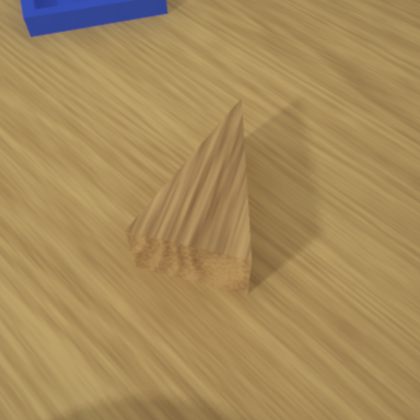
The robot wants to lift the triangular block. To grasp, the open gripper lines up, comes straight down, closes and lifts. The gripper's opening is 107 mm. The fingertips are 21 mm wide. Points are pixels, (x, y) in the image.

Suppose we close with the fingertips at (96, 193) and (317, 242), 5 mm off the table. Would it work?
Yes
